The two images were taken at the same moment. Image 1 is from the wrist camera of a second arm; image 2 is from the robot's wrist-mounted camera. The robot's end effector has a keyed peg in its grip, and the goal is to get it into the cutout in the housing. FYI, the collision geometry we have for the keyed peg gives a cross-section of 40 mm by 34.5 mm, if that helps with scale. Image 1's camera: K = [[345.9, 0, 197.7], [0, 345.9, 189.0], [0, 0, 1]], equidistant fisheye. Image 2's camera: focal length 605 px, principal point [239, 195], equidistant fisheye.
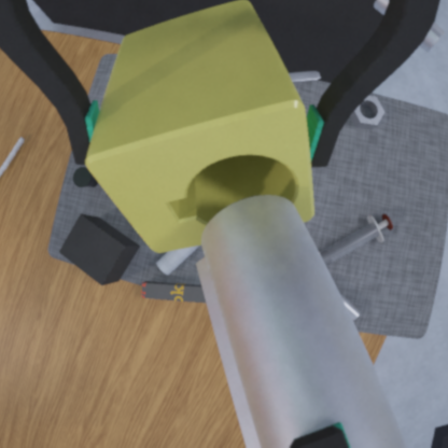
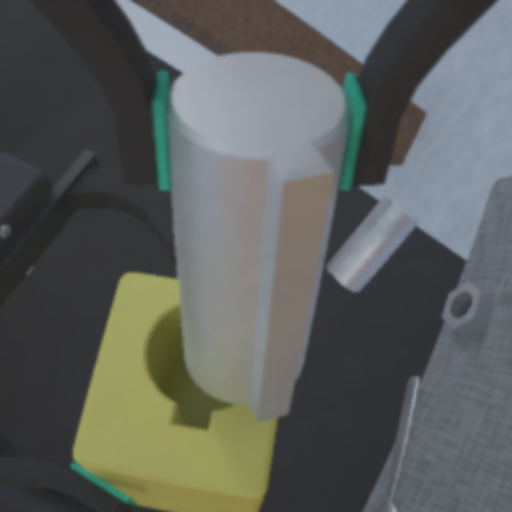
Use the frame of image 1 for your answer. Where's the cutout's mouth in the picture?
[242, 197]

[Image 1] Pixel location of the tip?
[249, 228]

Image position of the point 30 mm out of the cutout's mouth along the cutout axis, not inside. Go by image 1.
[255, 281]

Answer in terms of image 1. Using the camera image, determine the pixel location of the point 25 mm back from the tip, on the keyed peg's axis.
[274, 291]

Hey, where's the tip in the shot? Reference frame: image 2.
[244, 354]

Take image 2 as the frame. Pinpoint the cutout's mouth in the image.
[205, 352]

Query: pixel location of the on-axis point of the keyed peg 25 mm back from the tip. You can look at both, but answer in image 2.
[247, 303]

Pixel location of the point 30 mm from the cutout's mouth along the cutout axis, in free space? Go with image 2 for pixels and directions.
[200, 309]

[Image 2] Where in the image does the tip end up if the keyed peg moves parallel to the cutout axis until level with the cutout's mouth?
[244, 359]

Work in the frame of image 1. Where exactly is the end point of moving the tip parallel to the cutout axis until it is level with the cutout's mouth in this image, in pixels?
[247, 218]

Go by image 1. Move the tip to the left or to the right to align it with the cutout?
left

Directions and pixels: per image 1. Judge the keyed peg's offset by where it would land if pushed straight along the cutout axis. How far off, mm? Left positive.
-0.7 mm

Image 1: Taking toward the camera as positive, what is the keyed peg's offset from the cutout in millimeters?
-11.7 mm

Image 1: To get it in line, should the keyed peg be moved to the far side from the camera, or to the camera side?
To the camera side, 11.7 mm.

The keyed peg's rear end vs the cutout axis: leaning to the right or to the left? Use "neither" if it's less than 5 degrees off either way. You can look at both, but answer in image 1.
right

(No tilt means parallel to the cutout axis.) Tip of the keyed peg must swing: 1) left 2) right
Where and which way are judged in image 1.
2

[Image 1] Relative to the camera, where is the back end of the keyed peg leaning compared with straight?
Toward the camera

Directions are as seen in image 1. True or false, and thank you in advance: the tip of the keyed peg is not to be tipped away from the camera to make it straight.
True

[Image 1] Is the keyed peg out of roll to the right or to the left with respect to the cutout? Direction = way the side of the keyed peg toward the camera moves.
left
